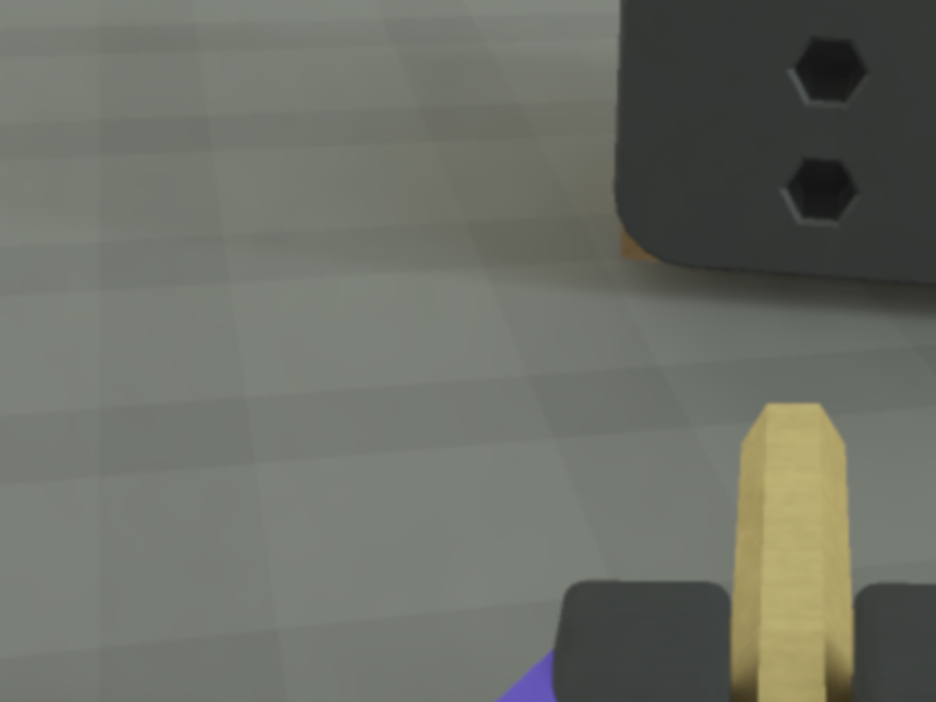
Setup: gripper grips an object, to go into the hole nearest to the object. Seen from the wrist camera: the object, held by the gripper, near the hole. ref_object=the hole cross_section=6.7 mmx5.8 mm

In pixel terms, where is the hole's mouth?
(829, 72)

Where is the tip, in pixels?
(793, 441)

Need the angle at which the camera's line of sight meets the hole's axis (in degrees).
17.9

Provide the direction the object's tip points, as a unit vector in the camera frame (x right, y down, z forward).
[0.01, -0.34, 0.94]

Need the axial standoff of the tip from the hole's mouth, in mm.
71.7

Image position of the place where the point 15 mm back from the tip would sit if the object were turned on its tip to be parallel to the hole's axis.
(780, 573)

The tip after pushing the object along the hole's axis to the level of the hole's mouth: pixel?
(829, 72)

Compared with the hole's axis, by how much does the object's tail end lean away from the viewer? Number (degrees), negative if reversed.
-0.3

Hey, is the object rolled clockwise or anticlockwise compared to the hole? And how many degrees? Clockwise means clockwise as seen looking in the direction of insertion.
3.2° anticlockwise

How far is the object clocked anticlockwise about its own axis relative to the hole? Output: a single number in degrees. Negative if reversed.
3.2

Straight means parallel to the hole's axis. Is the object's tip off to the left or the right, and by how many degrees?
The left, 2.4°

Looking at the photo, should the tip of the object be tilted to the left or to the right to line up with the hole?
To the right.
